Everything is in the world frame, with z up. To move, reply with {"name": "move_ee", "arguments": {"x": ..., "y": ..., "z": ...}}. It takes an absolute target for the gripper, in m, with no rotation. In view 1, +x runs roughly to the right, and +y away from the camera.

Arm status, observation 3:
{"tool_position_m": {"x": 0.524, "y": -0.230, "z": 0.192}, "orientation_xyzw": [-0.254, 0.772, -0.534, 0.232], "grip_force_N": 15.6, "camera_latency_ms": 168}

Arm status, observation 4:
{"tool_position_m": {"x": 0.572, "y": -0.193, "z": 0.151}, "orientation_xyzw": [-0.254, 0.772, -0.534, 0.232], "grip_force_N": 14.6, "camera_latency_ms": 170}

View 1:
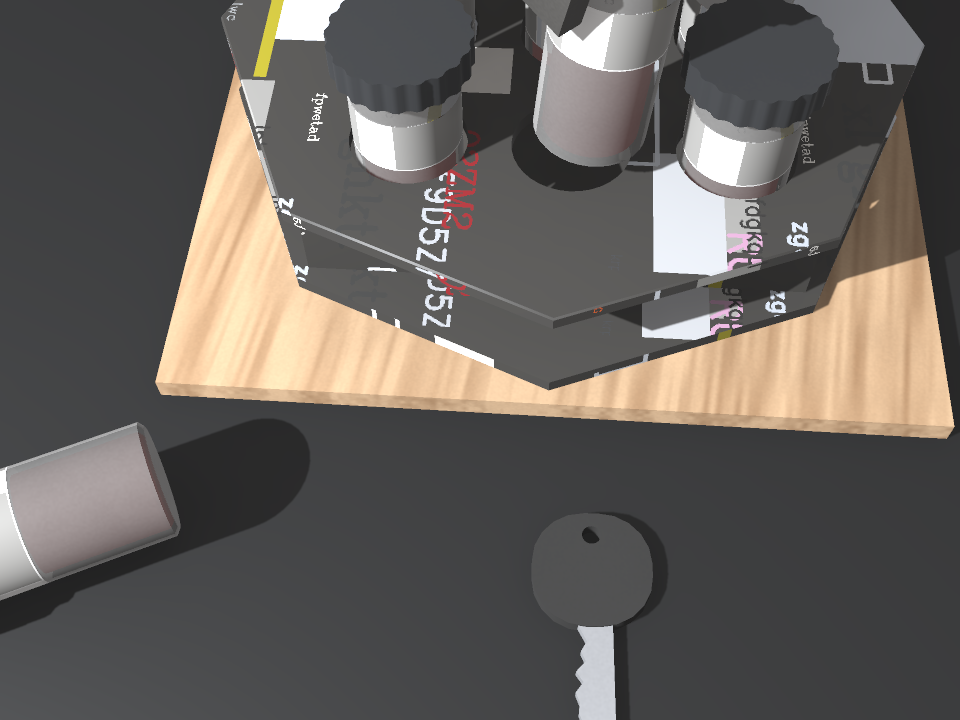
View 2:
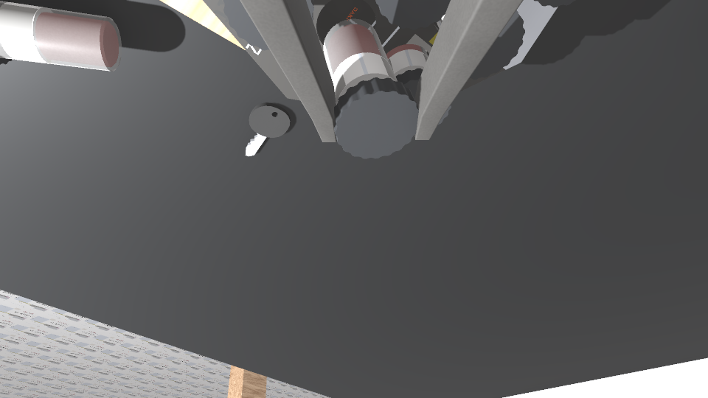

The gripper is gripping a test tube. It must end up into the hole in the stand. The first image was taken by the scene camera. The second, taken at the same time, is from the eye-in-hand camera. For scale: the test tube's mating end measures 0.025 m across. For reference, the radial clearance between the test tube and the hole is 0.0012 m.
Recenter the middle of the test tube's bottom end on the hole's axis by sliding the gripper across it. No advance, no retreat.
{"name": "move_ee", "arguments": {"x": 0.569, "y": -0.190, "z": 0.151}}
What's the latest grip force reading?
14.6 N
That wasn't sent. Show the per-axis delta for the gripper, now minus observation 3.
{"x": 0.048, "y": 0.037, "z": -0.041}
